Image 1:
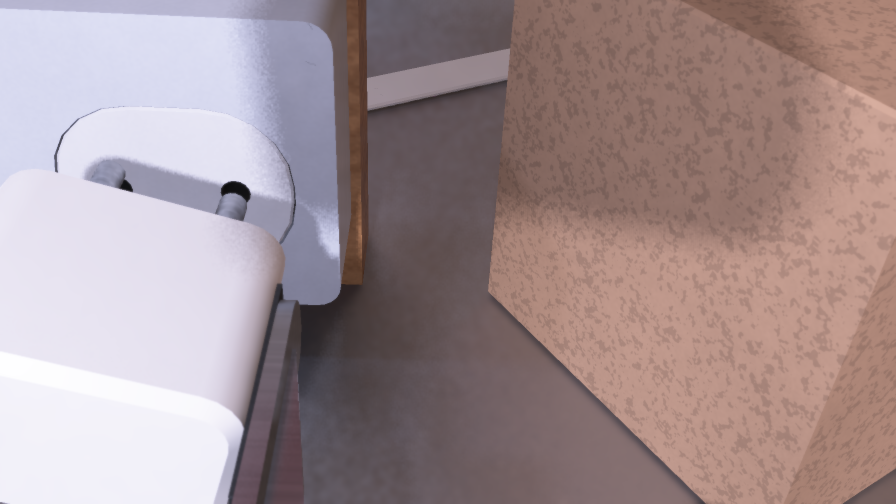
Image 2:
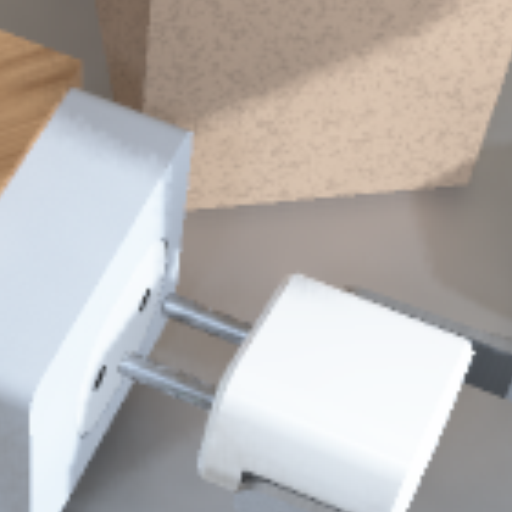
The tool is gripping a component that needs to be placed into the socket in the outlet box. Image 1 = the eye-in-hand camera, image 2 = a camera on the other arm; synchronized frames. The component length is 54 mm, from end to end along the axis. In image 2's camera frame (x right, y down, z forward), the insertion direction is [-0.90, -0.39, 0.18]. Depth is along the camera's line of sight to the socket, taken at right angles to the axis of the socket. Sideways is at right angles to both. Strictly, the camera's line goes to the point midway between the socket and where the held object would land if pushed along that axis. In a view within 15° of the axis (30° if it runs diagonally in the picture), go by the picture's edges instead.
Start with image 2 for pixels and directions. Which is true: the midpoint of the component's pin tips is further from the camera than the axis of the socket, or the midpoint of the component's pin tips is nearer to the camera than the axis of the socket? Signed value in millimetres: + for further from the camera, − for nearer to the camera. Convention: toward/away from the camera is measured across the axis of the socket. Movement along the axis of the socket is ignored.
-2.4
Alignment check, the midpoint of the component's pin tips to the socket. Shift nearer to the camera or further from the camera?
further
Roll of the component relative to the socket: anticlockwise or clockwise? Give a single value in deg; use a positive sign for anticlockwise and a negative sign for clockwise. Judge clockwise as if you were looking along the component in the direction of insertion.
-16
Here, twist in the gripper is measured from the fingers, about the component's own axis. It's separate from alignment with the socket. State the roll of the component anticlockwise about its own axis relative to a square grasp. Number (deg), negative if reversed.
-16
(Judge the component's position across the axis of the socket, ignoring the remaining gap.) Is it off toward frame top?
Yes
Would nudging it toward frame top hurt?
Yes
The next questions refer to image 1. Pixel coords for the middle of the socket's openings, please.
(176, 191)
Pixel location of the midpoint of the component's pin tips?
(173, 186)
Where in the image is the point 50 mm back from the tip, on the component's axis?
(72, 430)
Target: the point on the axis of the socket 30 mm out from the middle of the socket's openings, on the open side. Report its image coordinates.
(126, 314)
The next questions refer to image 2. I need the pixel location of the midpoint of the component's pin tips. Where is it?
(144, 331)
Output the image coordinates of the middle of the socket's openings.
(122, 338)
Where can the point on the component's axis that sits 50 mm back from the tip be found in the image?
(411, 439)
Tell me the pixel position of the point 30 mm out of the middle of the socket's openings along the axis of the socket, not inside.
(278, 401)
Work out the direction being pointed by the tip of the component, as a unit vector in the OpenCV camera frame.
[-0.90, -0.39, 0.18]
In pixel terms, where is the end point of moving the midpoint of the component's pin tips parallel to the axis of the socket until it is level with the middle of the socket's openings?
(125, 323)
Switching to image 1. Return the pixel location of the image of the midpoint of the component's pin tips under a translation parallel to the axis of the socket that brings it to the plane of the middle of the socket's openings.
(179, 173)
